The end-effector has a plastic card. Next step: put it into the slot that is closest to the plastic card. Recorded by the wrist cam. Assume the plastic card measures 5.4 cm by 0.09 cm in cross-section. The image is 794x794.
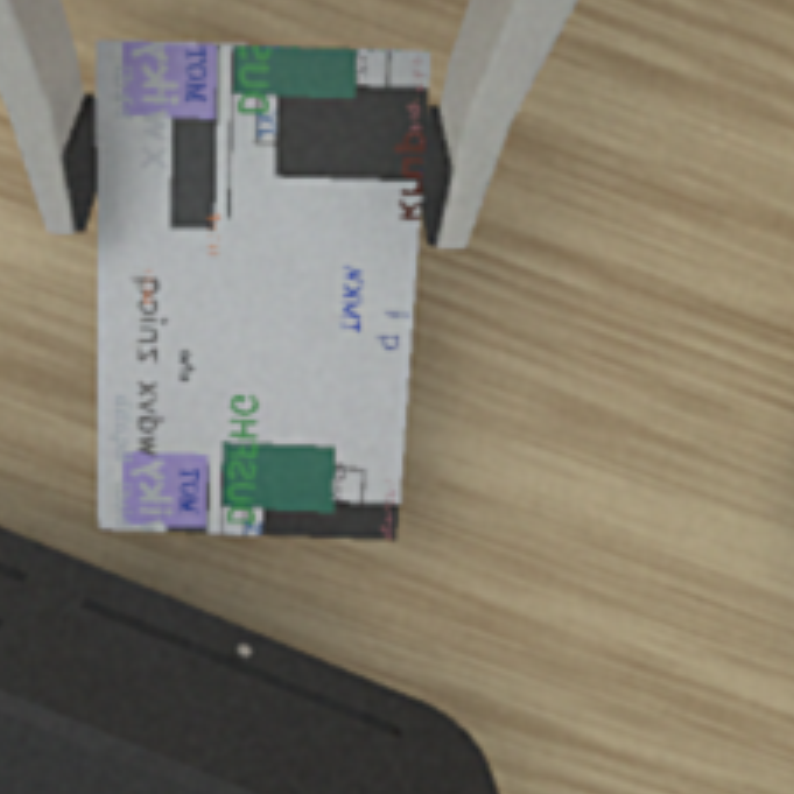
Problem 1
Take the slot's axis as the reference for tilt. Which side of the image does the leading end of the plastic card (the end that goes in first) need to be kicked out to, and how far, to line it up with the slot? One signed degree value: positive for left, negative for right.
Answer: 21°
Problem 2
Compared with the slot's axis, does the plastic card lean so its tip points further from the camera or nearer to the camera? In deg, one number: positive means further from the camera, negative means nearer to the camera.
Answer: 6
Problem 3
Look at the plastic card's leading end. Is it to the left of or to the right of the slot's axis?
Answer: Left
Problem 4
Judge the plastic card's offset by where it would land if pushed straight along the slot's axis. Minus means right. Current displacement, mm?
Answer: 9.1 mm
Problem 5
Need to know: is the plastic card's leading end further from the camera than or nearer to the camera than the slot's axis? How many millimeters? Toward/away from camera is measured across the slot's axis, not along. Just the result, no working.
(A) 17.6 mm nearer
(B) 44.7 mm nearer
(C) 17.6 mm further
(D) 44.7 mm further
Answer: C
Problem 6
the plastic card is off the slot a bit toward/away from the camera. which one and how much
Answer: away, 17.6 mm
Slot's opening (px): (243, 667)
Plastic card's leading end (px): (247, 534)
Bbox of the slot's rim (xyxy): [80, 596, 401, 738]
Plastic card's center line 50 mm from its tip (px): (256, 263)
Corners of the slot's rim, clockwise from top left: (84, 596), (398, 726), (401, 738), (80, 606)
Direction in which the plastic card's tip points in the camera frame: [-0.03, 0.98, 0.19]
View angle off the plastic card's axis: 61 deg
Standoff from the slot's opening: 11.8 mm
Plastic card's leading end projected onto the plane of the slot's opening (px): (221, 588)
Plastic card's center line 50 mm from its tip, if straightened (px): (364, 287)
